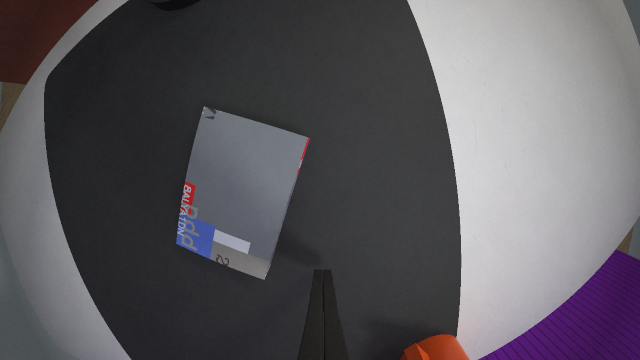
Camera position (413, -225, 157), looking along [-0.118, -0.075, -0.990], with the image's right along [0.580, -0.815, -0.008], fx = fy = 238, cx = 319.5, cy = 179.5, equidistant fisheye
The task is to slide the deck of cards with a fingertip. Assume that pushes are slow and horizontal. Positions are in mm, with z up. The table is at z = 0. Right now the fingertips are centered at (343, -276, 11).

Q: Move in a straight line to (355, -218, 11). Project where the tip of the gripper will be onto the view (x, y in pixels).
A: (261, 214)

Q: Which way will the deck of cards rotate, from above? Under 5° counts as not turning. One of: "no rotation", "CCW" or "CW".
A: no rotation

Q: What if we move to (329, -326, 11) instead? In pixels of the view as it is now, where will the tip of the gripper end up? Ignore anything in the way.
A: (364, 316)

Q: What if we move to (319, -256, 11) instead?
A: (280, 282)

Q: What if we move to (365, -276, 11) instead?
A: (341, 251)

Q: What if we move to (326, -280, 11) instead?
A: (314, 293)
